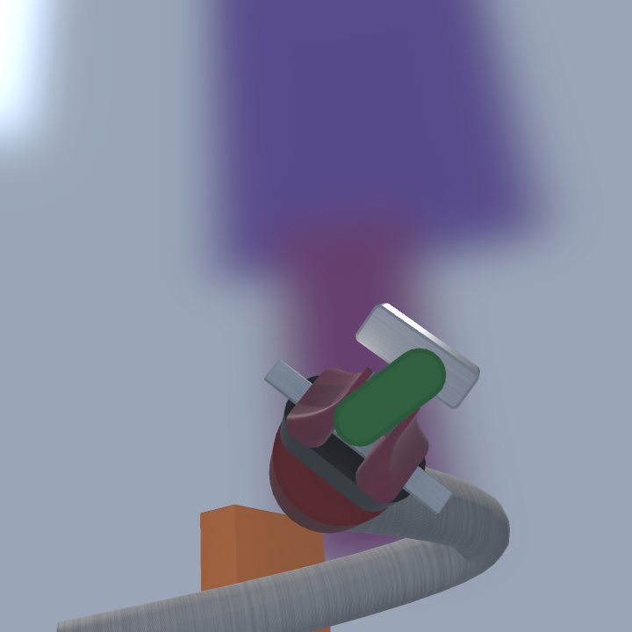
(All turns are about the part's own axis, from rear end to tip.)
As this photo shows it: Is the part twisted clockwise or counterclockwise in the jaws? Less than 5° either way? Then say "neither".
Clockwise
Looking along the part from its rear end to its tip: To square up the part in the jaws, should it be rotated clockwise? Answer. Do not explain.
Yes
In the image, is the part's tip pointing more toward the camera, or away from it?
Toward
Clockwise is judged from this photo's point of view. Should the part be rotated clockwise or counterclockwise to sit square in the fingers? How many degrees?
16° counterclockwise
